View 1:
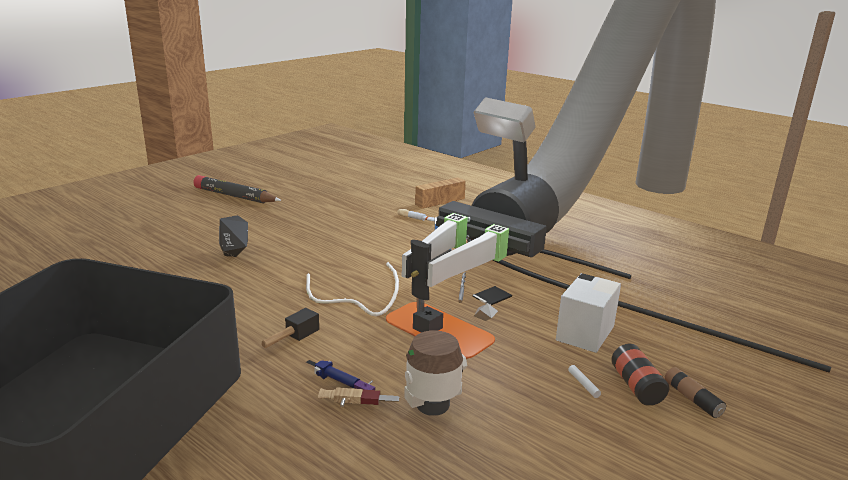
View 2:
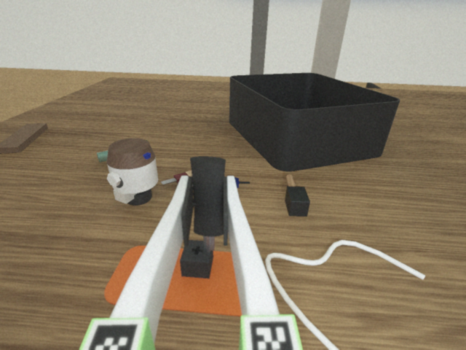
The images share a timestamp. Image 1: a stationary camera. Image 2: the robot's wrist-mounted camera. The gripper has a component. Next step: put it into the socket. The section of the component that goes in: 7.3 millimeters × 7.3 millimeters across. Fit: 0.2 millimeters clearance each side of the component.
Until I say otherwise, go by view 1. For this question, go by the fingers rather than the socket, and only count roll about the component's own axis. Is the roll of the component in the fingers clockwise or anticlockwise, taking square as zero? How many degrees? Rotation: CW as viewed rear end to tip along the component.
Hard to tell from this view: somewhere between 25.0° clockwise and 3.0° anticlockwise. I'd look again from closer, or from another side.
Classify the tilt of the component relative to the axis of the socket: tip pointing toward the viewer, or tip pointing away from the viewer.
away
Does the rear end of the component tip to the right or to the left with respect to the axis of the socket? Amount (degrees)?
1.9° left
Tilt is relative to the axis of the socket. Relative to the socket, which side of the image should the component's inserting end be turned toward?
Left
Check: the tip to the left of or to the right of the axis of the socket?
left
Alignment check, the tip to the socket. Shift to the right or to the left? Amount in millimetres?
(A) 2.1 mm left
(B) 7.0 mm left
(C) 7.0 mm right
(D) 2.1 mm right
C
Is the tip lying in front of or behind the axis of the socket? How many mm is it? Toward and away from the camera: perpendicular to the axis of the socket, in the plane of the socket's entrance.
4.2 mm behind
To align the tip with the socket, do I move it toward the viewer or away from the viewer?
toward
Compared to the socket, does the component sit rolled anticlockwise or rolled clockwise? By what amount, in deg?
Unclear from this view: probably between 19.0° clockwise and 10.0° anticlockwise. A closer look or another angle would help.
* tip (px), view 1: (420, 310)
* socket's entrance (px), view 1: (428, 313)
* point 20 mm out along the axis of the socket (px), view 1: (428, 293)
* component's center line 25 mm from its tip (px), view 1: (420, 286)
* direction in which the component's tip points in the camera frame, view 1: [0.01, 0.89, 0.45]
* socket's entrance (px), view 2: (197, 250)
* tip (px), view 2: (209, 249)
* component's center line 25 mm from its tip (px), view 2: (208, 219)
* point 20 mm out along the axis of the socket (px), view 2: (195, 227)
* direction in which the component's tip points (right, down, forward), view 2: [-0.03, 0.89, 0.46]
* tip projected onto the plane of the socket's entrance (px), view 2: (209, 249)
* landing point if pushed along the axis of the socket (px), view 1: (420, 310)
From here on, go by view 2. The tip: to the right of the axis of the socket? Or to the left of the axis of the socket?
right
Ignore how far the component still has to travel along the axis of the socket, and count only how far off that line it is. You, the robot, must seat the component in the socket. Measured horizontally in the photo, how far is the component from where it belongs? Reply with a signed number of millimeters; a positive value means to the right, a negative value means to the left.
+8.2 mm
